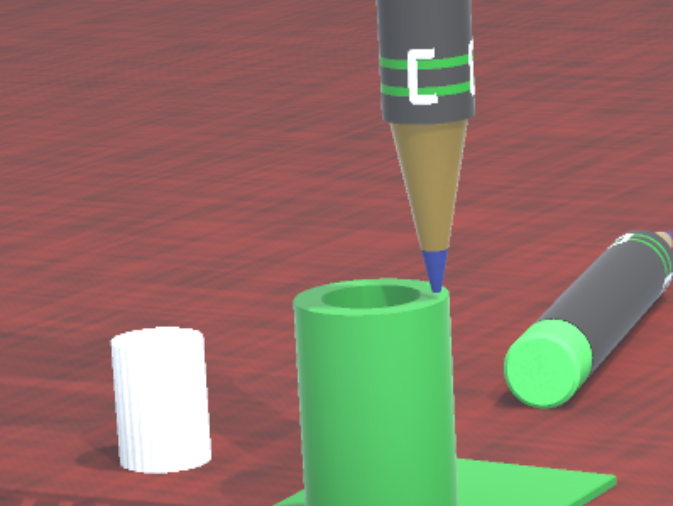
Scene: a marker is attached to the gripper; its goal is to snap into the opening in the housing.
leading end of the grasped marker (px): [436, 291]
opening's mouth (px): [371, 296]
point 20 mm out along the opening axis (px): [365, 188]
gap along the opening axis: 1.2 mm
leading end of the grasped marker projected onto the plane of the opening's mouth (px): [436, 298]
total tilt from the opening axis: 0°
